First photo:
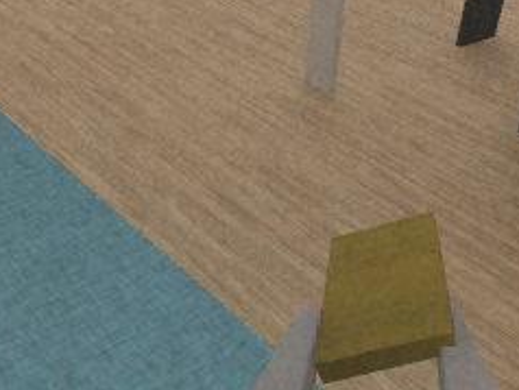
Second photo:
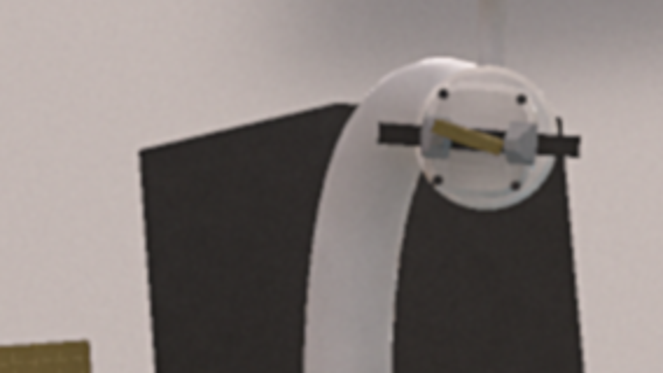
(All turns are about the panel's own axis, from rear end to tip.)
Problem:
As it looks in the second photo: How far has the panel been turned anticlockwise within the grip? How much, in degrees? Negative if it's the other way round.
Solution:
-15
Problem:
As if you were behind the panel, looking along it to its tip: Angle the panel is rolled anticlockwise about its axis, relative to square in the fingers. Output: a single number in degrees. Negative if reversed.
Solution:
15
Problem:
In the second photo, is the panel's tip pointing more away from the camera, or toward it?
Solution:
Toward
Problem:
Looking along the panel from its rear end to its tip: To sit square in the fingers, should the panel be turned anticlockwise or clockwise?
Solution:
Clockwise
